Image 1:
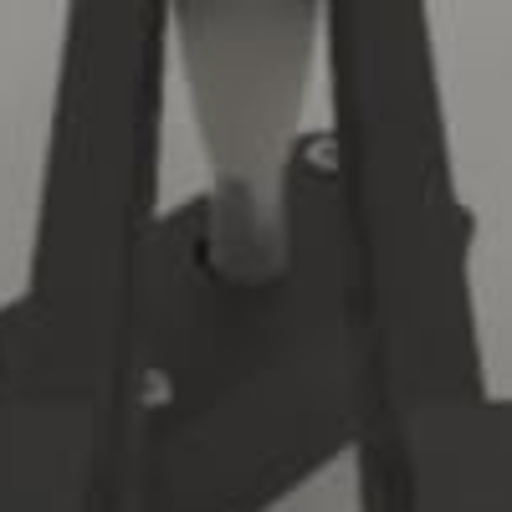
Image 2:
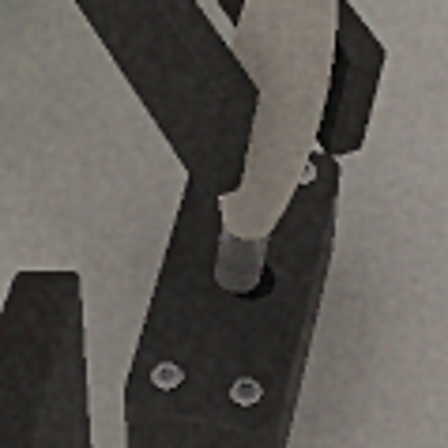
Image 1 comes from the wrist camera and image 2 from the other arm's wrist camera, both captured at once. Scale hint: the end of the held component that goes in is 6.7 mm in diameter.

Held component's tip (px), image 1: (248, 262)
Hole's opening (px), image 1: (230, 255)
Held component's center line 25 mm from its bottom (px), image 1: (246, 40)
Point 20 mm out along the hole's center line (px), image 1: (257, 82)
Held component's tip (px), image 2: (237, 275)
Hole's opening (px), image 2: (251, 280)
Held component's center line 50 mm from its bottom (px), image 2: (287, 28)
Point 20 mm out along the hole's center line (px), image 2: (254, 196)
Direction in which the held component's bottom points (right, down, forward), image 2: [-0.16, 0.68, 0.72]
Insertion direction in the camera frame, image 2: [-0.05, 0.63, 0.77]
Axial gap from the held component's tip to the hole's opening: 1 mm
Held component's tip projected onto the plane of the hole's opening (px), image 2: (236, 277)
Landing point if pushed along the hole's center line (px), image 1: (247, 266)

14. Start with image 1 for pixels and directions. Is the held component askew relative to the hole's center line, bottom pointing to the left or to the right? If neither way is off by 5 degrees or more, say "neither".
Right

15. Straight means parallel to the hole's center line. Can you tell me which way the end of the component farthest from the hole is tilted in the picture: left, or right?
Left
